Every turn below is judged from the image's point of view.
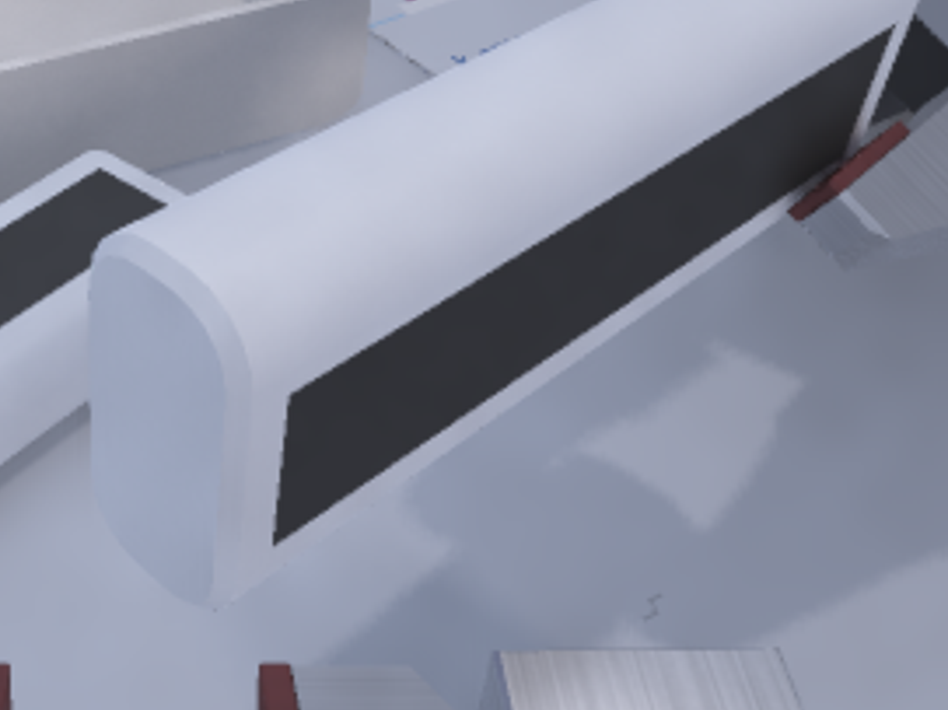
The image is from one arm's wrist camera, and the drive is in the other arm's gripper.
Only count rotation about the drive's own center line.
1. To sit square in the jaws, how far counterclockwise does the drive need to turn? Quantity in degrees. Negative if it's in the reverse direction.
-27.9
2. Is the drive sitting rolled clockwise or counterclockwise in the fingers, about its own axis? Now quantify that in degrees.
counterclockwise, 27.9°
